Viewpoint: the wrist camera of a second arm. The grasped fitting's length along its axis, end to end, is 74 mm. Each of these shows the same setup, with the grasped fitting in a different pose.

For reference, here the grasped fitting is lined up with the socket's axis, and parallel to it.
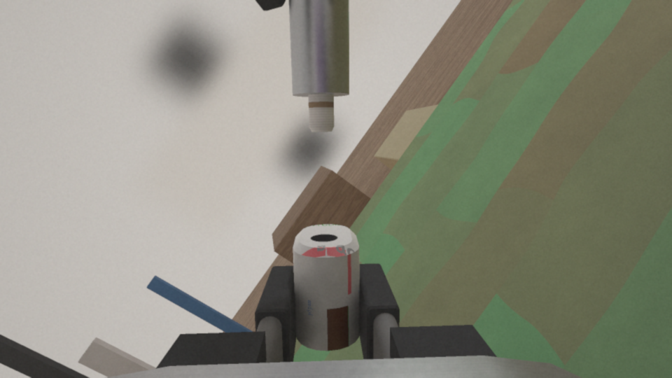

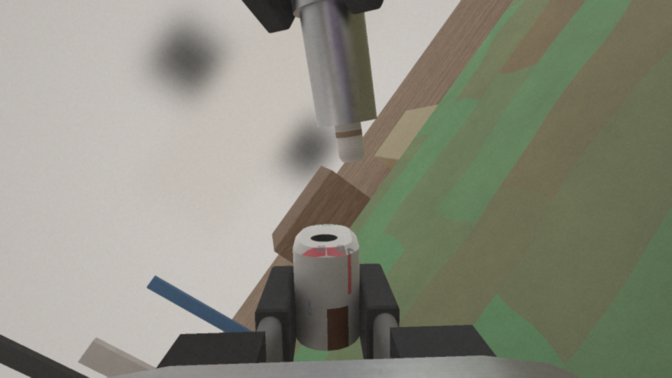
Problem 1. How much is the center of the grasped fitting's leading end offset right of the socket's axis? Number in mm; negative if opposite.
8

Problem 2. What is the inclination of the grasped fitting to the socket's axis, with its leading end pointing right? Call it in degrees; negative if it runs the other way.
8

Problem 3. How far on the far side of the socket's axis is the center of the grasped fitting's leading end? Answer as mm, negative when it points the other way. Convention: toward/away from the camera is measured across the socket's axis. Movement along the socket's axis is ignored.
-6

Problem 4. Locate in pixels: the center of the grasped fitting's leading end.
(352, 160)

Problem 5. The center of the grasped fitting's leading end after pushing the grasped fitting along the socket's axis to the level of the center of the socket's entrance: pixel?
(353, 243)

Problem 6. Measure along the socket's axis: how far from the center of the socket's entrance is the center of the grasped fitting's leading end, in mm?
21 mm

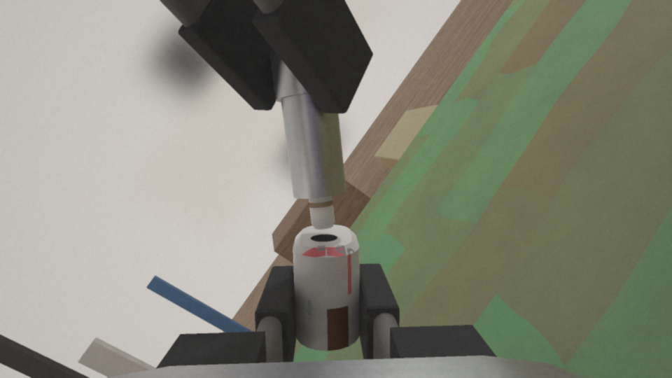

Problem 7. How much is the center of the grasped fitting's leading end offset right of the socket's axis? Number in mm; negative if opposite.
0

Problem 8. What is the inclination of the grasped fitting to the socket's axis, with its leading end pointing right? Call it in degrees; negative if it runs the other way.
5

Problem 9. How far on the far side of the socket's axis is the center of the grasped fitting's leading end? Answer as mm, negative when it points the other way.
2

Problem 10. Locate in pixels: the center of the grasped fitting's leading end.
(323, 227)

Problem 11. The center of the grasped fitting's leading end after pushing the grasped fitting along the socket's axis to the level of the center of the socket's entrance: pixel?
(323, 235)

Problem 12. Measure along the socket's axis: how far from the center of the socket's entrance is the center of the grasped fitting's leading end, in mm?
2 mm

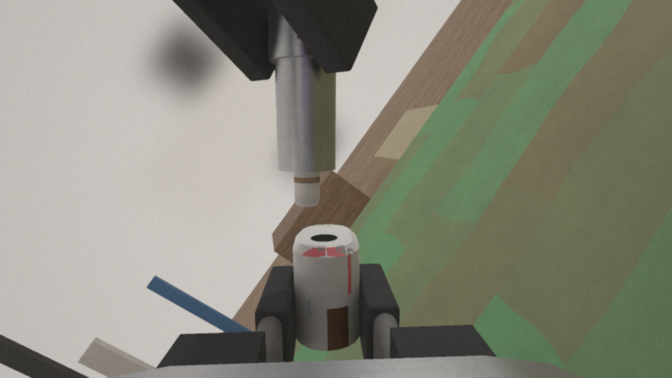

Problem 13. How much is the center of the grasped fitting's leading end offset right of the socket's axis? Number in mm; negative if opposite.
-4

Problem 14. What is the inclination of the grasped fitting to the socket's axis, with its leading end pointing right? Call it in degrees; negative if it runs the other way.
-1

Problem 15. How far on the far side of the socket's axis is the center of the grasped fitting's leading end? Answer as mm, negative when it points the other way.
-4

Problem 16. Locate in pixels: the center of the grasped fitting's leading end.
(307, 204)

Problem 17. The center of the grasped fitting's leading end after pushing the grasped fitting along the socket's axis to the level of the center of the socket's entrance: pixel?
(308, 242)

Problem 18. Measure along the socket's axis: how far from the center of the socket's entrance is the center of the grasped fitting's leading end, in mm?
10 mm

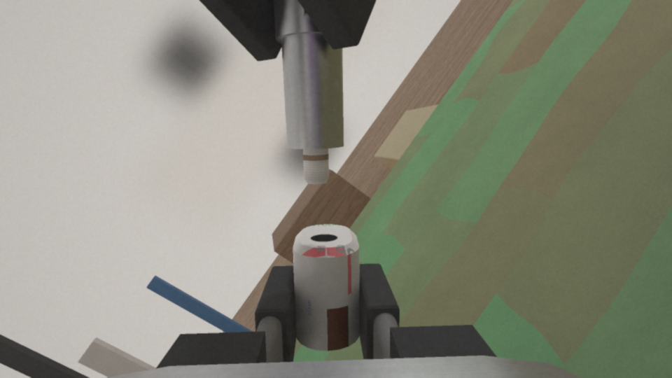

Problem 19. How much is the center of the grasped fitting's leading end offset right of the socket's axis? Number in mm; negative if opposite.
-2

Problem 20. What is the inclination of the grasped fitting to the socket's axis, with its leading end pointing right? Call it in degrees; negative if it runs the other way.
1

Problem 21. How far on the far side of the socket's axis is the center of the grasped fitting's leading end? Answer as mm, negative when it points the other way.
-2

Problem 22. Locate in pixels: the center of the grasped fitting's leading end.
(316, 182)

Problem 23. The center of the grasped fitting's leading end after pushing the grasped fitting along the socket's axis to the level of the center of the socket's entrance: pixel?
(318, 239)

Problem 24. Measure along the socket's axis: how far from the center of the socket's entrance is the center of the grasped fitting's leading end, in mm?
15 mm

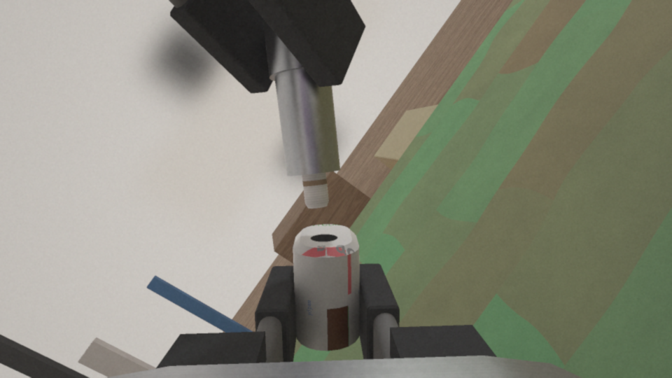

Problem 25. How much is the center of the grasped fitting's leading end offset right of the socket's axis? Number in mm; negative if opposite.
-2

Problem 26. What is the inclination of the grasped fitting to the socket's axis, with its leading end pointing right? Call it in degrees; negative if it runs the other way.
5

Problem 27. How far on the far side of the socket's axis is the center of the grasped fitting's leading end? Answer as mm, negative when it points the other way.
2

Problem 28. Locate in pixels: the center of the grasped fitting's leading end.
(317, 206)

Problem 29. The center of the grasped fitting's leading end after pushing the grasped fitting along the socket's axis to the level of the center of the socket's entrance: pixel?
(318, 236)

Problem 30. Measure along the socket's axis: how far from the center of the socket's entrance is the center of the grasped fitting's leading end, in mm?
8 mm

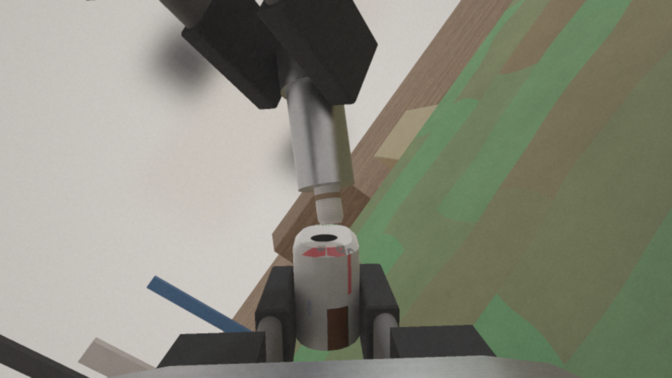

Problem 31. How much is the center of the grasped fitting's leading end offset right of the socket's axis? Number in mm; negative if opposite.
2

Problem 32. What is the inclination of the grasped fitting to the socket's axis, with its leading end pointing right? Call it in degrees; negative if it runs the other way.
6

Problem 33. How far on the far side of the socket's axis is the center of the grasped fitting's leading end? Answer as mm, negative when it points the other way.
-7

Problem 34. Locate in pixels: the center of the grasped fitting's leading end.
(331, 223)

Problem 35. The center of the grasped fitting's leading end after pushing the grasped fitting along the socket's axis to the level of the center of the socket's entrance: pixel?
(331, 245)

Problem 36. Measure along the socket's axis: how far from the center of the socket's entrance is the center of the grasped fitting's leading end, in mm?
6 mm

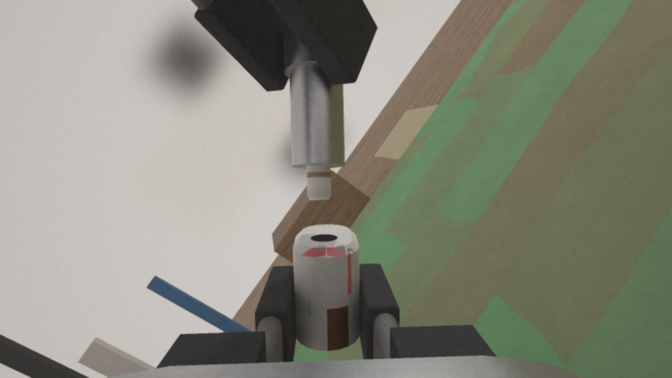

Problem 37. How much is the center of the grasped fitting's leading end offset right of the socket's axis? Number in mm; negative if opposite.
-1

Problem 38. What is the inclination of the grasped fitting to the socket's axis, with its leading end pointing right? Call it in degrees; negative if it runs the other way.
0

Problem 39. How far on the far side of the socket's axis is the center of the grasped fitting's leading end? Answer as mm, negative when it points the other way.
3

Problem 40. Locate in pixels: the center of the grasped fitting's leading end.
(319, 199)

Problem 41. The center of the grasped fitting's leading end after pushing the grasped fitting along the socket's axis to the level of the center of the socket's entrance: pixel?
(320, 235)

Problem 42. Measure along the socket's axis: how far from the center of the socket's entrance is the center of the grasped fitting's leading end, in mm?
10 mm
